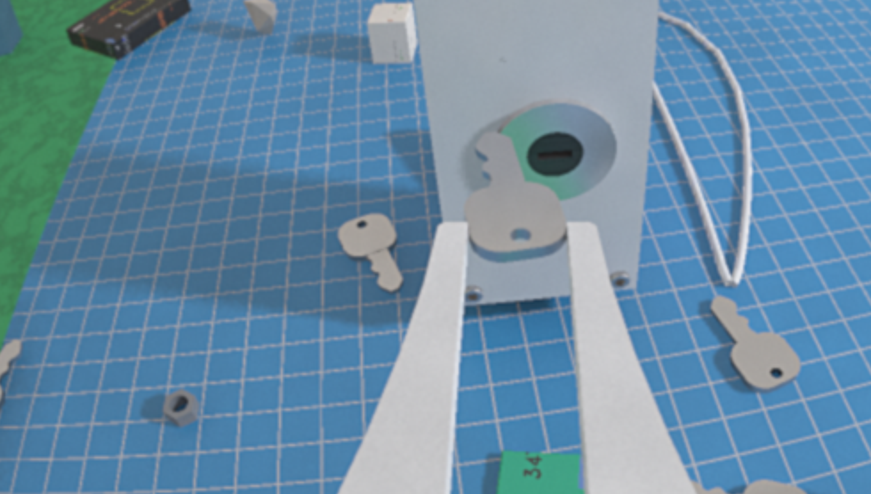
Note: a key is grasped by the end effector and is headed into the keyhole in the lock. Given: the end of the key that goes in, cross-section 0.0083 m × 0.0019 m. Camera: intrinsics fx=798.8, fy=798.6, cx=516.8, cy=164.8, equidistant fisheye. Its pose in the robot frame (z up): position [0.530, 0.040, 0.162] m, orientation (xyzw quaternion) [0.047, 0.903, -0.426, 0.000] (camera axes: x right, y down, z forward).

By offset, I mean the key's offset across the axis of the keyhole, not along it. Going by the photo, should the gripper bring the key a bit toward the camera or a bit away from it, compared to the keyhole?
A bit away from the camera, 18.1 mm.

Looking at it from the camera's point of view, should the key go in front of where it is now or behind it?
behind

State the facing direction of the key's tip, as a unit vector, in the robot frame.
[0.11, -0.99, 0.00]

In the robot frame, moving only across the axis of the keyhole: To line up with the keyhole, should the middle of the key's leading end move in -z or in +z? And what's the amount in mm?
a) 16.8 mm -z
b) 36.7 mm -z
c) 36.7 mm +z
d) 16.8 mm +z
a

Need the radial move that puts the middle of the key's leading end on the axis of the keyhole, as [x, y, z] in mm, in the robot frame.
[-15.9, -0.1, -16.8]

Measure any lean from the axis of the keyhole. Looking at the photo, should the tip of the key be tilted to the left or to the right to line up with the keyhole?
To the right.

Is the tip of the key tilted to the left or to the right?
The tip is tilted to the left.

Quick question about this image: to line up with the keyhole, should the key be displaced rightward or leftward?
It should be displaced rightward.

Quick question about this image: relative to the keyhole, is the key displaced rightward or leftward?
It's displaced leftward.

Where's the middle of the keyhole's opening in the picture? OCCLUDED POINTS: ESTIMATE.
(555, 154)

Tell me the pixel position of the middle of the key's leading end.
(489, 135)

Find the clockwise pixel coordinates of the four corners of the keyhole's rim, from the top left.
(537, 152), (572, 149), (572, 157), (537, 160)

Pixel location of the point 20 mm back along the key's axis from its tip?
(506, 193)

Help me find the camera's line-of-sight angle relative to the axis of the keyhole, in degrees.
39

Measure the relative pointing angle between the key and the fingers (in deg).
13

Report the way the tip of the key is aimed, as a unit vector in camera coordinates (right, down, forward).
[-0.20, -0.62, 0.76]

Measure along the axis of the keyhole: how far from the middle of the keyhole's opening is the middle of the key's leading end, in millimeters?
11.9 mm

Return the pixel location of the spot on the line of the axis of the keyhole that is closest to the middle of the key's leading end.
(561, 186)

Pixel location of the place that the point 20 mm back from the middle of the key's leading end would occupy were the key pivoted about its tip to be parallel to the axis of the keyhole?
(496, 195)
